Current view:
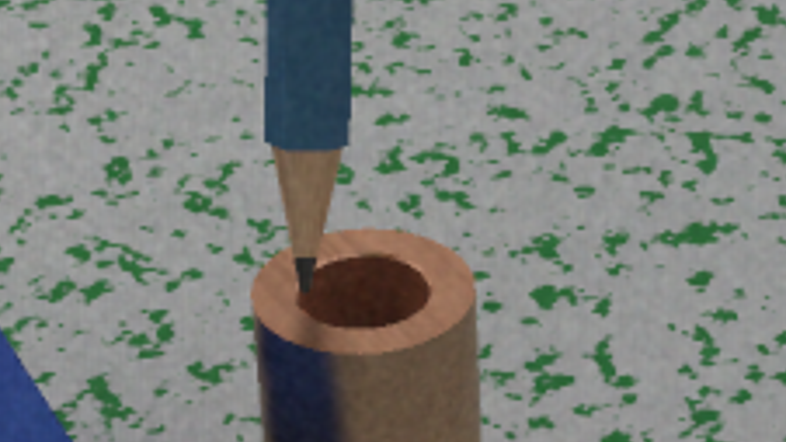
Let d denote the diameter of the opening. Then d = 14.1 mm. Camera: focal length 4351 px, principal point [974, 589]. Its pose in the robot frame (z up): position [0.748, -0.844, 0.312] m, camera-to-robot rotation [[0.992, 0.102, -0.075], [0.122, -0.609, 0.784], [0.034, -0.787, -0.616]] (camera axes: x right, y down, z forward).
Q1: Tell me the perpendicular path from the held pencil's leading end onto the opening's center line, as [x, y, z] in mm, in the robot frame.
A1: [5.3, 4.1, 0.0]
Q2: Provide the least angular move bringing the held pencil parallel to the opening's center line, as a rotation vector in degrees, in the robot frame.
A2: [21, 1, 0]
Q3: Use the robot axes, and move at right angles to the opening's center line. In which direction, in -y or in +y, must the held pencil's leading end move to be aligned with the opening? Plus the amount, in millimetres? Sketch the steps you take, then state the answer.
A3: Move right ≈ 6.2 mm, along [0.96, 0.27, 0.00]
Move away from the camera ≈ 2.5 mm, along [-0.27, 0.96, 0.00]
y: 6.2 × 0.27 + 2.5 × 0.96 = 4.1 mm
=> 4.1 mm +y
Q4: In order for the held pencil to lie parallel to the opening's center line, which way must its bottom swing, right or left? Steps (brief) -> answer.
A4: Bottom at [304, 292]
30 mm back along its center line: [309, 13]
If it were straight, that would be at [287, 50]
The difference has a component of 24.2 px right
At about 9.73 px/mm, that's 24.2 / 9.73 = 2.5 mm
Its top leans asin(2.5 / 30) = 5° that way, so its bottom points left
=> Right
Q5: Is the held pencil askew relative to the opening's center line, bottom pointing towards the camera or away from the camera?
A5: Towards
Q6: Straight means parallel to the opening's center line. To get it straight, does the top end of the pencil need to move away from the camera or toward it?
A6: Toward
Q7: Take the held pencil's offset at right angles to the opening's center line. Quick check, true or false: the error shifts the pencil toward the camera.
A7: True
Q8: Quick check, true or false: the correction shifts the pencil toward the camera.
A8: False
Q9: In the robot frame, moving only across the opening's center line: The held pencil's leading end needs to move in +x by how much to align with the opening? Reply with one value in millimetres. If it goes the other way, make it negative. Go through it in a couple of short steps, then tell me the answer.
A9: Move right ≈ 6.2 mm, along [0.96, 0.27, 0.00]
Move away from the camera ≈ 2.5 mm, along [-0.27, 0.96, 0.00]
x: 6.2 × 0.96 + 2.5 × -0.27 = 5.3 mm
=> 5.3
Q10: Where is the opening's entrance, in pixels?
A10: [363, 290]
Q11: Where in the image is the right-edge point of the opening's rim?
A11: [429, 286]
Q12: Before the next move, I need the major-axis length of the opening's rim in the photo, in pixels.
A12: 132
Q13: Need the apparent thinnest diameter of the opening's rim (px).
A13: 73
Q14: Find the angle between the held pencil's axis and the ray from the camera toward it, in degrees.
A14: 77
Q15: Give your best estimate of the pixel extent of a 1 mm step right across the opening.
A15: 9.4
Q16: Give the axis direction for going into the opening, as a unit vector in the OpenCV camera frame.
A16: [-0.03, 0.79, 0.62]
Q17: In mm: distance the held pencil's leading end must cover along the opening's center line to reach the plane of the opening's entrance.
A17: 1.8 mm
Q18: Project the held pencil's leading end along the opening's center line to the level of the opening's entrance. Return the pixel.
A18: [305, 306]
